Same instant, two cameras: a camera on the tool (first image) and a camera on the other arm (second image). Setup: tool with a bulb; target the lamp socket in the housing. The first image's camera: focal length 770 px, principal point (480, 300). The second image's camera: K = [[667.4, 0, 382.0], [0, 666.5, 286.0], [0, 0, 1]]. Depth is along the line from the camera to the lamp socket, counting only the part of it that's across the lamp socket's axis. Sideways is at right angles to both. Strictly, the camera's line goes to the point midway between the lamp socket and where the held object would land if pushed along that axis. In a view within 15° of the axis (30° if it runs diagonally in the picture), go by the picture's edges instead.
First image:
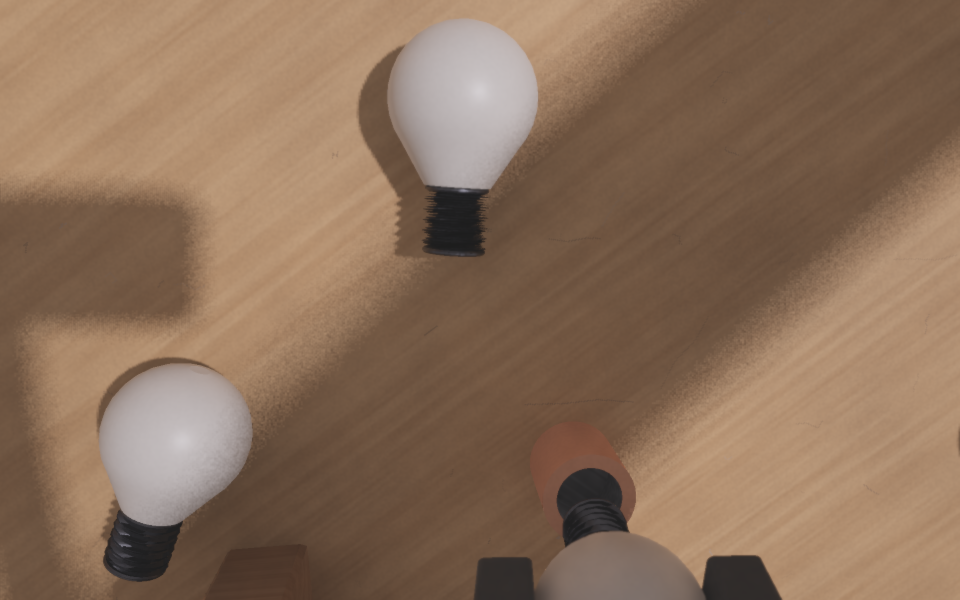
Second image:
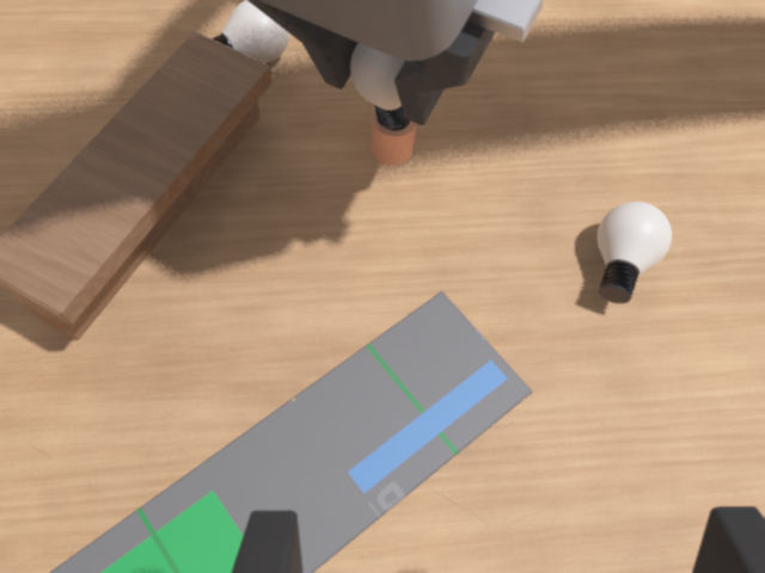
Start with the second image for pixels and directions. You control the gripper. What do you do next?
Swing the bulb's back end 5.6° to the right and 2.5° away from the viewer, pivoting on its leading end. Shift the bulb 1 mm to the right and 3 mm away from the viewer. Then slide it straight in.
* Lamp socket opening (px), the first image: (589, 499)
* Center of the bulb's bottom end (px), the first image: (593, 525)
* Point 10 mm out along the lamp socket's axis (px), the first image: (601, 523)
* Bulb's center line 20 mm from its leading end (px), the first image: (611, 593)
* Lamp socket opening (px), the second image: (394, 118)
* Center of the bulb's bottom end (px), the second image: (391, 117)
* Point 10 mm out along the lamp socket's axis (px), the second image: (396, 101)
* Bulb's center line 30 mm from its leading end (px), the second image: (387, 62)
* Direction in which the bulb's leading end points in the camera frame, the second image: [0.05, 0.40, 0.91]
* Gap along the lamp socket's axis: 4 mm
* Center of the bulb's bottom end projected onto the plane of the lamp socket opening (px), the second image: (390, 124)
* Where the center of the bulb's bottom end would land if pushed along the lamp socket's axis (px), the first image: (589, 515)
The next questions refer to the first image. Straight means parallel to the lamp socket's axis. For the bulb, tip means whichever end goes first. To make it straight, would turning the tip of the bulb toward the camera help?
No
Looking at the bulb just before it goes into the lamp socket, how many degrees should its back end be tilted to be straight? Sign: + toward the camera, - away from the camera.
+2.7°
